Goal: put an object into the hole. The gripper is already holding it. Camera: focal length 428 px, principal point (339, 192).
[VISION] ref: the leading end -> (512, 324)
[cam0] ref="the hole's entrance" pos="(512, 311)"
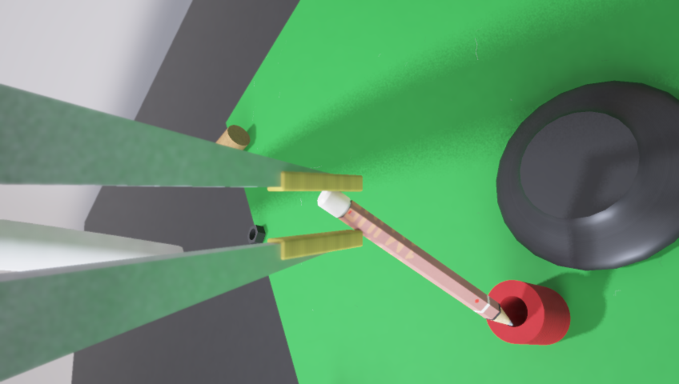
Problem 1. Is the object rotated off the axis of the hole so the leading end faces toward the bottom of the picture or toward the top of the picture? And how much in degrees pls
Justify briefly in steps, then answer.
Leading end at (512, 324)
50 mm back along its center line: (420, 261)
If it were straight, that would be at (436, 317)
The difference has a component of 55.2 px toward the top of the picture
At about 2.92 px/mm, that's 55.2 / 2.92 = 18.9 mm
Its tail end leans asin(18.9 / 50) = 22° that way, so its leading end points toward the bottom of the picture
Answer: 22° down
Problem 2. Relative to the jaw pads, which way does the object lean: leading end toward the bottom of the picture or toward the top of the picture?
Down
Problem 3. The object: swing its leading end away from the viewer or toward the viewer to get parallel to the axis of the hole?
Away
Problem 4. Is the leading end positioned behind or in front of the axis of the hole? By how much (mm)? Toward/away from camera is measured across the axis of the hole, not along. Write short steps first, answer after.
Leading end at (512, 324), hole at (512, 311)
Gap along the axis ≈ 4.3 mm
Pushed straight in, it lands at (517, 325)
Its miss has a component of 4.6 px toward the viewer
Scale that way ≈ 2.36 px/mm
Offset = 4.6 / 2.36 = 1.9 mm
Answer: 1.9 mm in front
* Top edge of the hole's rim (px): (513, 295)
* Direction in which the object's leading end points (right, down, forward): [0.79, 0.55, 0.28]
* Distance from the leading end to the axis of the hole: 5.6 mm
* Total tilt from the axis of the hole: 27°
